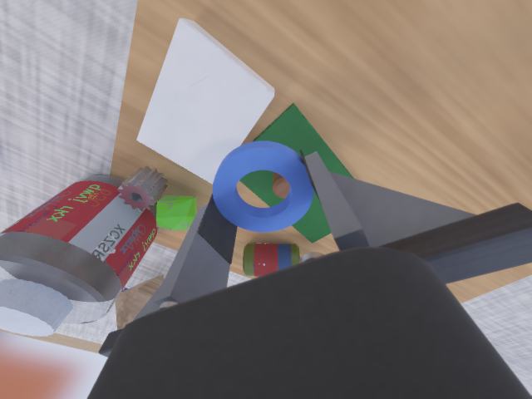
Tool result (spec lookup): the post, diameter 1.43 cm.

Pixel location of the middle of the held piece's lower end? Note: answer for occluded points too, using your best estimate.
(263, 186)
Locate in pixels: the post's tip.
(285, 190)
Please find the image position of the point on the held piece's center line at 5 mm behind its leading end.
(263, 192)
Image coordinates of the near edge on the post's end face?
(285, 182)
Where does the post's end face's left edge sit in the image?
(276, 189)
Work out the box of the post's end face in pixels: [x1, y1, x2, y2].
[276, 182, 294, 197]
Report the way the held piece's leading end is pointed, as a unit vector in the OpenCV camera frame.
[0.00, -0.58, 0.82]
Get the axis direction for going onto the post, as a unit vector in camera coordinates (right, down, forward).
[0.04, -0.60, 0.80]
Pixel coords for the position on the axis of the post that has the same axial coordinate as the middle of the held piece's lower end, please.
(286, 213)
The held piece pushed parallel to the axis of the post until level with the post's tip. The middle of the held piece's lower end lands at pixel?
(265, 165)
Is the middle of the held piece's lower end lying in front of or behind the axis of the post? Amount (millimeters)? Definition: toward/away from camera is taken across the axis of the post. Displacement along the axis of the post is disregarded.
15.3 mm in front
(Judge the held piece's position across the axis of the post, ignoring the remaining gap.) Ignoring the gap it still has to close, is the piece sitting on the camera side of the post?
Yes
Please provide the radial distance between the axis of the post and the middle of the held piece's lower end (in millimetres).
18.8
